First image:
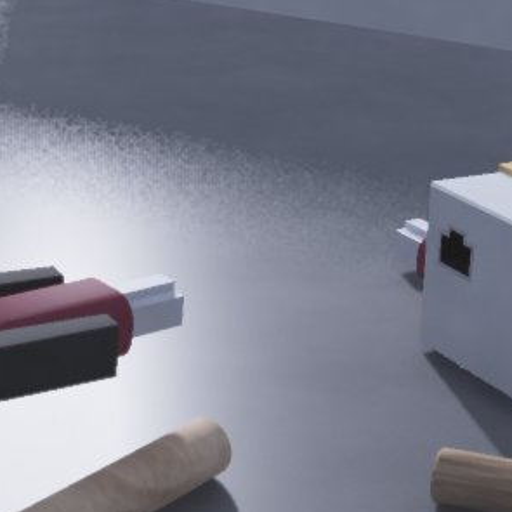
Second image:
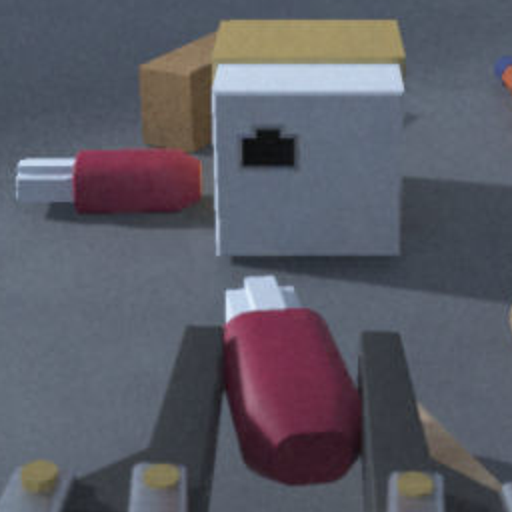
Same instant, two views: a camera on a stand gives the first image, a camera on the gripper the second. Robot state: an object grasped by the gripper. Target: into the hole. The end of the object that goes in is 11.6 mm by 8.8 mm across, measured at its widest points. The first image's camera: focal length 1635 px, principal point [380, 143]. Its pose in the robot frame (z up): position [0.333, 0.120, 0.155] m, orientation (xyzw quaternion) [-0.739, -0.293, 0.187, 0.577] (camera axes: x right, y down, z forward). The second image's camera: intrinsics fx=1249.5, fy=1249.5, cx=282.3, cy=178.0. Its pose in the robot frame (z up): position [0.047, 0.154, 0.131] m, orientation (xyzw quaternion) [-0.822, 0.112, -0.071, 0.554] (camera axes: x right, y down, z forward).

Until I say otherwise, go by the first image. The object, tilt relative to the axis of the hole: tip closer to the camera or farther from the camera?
farther
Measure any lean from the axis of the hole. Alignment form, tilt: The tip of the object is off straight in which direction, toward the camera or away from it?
The tip is off straight by 11° away from the camera.
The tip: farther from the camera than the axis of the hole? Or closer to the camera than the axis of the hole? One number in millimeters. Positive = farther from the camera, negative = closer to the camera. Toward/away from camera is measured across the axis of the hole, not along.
-0.8
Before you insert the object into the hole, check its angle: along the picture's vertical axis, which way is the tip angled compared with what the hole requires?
Up
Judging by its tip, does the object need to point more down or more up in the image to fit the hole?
down
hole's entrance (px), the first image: [455, 255]
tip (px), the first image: [167, 301]
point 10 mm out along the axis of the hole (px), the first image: [420, 260]
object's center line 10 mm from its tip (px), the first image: [128, 311]
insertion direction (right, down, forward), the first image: [0.84, -0.09, 0.54]
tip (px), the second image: [258, 304]
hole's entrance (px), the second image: [268, 152]
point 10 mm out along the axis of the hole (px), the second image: [267, 168]
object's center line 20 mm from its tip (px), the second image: [278, 361]
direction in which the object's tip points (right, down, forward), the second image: [-0.18, -0.36, 0.92]
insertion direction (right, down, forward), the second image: [0.02, -0.38, 0.93]
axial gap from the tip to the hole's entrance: 75.6 mm
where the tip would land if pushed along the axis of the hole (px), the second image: [271, 150]
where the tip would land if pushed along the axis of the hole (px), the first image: [457, 254]
